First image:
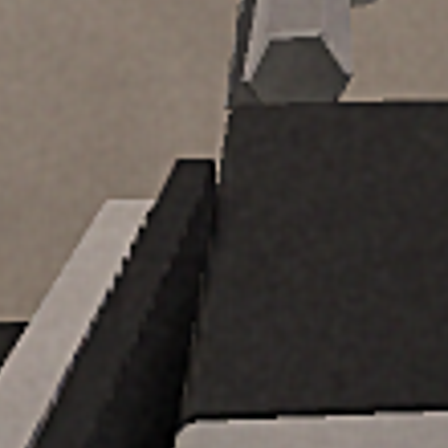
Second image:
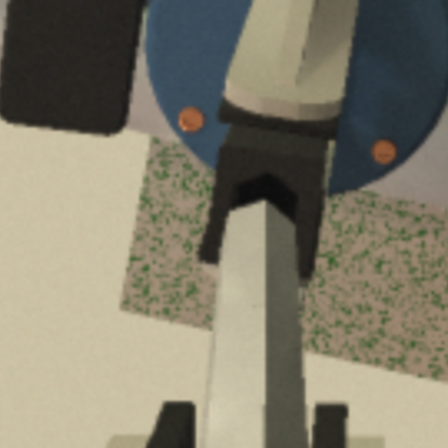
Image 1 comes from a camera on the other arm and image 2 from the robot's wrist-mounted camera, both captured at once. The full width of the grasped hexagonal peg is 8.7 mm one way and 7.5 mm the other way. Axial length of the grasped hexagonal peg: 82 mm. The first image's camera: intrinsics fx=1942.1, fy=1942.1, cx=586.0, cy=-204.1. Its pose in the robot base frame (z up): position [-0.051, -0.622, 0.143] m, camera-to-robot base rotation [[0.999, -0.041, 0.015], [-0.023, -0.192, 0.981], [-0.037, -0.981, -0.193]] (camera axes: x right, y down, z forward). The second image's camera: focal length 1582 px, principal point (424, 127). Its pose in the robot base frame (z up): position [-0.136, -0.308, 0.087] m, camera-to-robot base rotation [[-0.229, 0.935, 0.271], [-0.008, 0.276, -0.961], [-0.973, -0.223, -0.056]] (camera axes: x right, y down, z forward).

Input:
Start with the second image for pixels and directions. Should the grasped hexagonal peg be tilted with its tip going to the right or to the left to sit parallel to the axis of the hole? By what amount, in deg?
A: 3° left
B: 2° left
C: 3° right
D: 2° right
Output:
C
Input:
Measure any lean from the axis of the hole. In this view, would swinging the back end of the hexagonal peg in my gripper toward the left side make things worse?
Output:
No
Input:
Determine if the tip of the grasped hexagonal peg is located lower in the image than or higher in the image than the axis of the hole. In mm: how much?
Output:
3.7 mm higher
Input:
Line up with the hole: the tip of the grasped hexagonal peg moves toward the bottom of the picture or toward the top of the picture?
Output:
down
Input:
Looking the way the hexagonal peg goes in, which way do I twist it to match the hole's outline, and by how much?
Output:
Counterclockwise, 4°
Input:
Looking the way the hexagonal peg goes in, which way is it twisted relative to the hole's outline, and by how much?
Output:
Clockwise, 4°
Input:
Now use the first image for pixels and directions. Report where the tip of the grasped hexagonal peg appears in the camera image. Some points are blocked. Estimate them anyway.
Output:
(297, 78)
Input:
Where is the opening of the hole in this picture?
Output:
(350, 206)
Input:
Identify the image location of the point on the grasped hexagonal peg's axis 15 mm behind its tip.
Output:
(300, 35)
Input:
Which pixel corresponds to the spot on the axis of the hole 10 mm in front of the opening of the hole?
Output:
(349, 152)
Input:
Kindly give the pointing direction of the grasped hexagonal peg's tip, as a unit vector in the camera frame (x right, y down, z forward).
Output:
[0.13, 0.11, -0.99]
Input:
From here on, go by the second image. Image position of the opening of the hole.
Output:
(264, 209)
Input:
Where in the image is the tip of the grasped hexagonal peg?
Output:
(258, 236)
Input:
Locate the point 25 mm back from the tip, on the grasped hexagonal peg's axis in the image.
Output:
(256, 302)
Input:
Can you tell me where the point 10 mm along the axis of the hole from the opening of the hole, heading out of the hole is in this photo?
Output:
(259, 228)
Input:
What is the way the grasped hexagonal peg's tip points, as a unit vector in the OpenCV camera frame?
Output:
[-0.10, -0.19, 0.98]
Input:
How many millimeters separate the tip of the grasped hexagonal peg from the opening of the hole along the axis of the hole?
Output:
28.6 mm
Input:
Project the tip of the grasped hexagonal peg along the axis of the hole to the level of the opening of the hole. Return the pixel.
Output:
(272, 181)
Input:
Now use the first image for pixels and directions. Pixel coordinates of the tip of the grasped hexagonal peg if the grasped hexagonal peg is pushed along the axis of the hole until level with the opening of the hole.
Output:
(289, 216)
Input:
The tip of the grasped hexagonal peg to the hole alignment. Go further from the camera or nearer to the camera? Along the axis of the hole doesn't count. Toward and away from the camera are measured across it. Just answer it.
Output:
nearer
